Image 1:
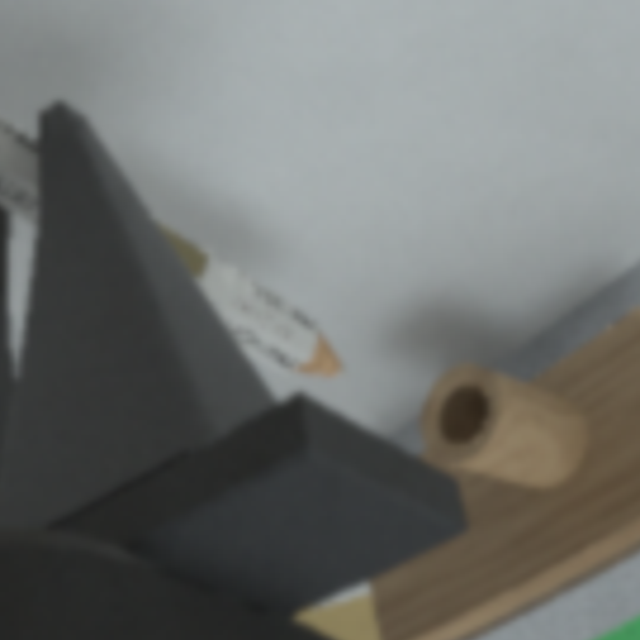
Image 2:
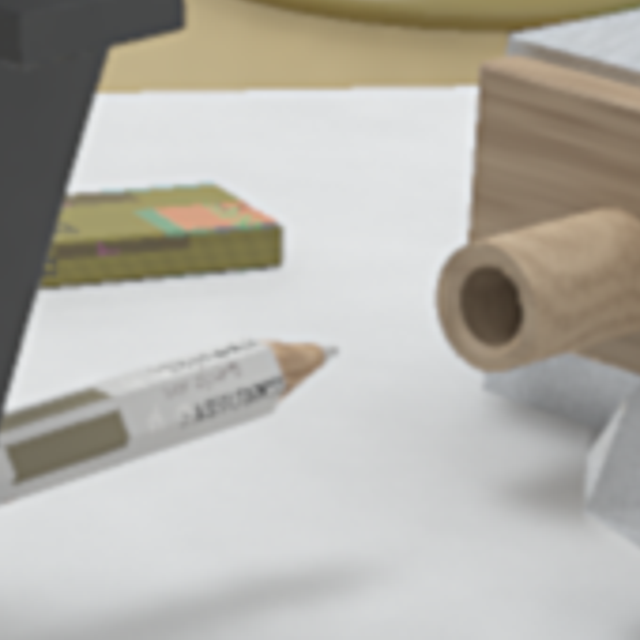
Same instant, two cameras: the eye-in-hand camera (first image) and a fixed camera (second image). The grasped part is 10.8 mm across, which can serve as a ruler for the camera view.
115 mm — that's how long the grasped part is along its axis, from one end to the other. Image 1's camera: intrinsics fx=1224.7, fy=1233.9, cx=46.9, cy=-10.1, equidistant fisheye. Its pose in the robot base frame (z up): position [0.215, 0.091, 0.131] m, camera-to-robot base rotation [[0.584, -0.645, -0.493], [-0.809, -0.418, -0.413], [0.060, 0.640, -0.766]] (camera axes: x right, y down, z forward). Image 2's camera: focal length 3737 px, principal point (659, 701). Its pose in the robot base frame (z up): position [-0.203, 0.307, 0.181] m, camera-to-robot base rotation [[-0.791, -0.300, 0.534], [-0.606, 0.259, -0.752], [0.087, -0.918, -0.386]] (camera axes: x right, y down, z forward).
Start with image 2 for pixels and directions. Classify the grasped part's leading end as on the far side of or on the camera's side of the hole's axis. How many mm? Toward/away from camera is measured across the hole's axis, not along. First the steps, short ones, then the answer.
Image 2: leading end at (336, 349), hole at (485, 308)
Image 1: leading end at (346, 375), hole at (459, 413)
Let g be the gap along the axis, d the offset away from image 2's camera, and s the offset downward in image 2
s ≈ -0.1 mm
In image 2 it looks 20.4 mm out along the axis: 0.67 g + 0.75 d = 20.4
In image 1 it looks 19.8 mm out along the axis: 0.64 g - 0.26 d + 0.72 s = 19.8
Solving: g = 30.9 mm, d = -0.4 mm
So: 0.4 mm to the camera's side

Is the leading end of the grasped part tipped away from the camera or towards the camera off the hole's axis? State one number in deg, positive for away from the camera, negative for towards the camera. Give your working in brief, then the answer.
Leading end at (336, 349)
50 mm back along its center line: (33, 448)
If it were straight, that would be at (63, 425)
The difference has a component of 37.8 px away from the camera
At about 5.41 px/mm, that's 37.8 / 5.41 = 7.0 mm
Its tail end leans asin(7.0 / 50) = 8° that way, so its leading end points towards the camera
So: -8

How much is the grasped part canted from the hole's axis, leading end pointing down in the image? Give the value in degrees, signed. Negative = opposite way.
-2
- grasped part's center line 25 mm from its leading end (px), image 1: (246, 314)
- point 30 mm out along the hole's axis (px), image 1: (349, 375)
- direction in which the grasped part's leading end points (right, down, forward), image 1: [0.74, 0.54, 0.39]
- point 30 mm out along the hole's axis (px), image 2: (340, 348)
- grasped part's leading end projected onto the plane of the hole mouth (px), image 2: (485, 307)
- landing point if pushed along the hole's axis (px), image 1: (459, 413)
